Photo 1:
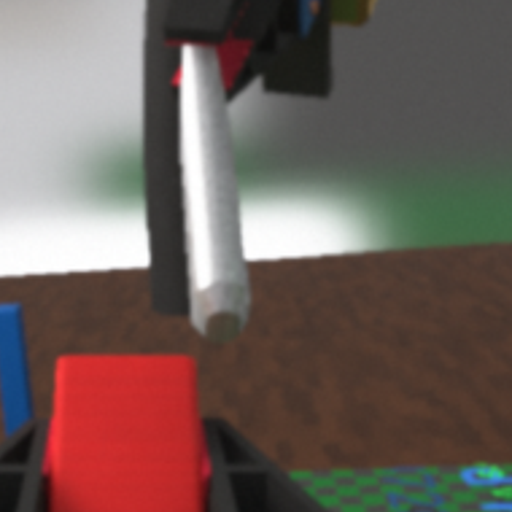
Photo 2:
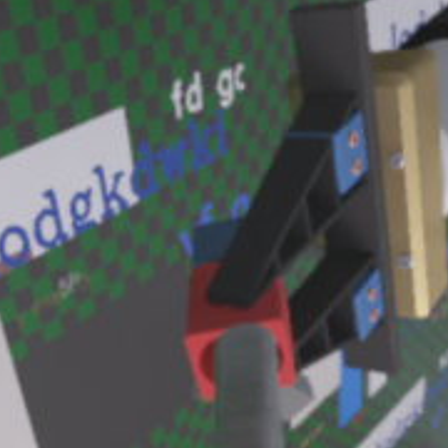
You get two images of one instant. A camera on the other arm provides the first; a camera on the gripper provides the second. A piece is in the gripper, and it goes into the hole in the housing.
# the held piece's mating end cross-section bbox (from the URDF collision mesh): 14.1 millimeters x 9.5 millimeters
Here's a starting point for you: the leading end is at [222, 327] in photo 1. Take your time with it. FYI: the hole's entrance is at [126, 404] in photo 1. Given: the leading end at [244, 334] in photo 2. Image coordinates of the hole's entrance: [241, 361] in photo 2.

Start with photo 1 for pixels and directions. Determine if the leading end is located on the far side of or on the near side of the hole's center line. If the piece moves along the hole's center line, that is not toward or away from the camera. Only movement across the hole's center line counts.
near side
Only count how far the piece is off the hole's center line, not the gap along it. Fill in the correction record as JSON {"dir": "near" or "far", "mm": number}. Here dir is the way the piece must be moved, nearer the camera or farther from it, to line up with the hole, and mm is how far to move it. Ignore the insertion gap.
{"dir": "far", "mm": 2.9}
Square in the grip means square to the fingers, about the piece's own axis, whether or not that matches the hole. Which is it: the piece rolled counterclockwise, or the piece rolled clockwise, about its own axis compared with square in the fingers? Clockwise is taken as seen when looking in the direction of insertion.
counterclockwise
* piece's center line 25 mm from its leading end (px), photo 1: [213, 221]
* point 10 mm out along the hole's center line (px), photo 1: [126, 354]
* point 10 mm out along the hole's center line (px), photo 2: [241, 384]
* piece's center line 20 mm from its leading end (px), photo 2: [246, 385]
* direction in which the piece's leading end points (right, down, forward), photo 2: [-0.01, -0.65, 0.76]
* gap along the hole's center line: 12.5 mm
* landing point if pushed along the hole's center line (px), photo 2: [244, 306]
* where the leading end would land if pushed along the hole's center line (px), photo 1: [227, 389]
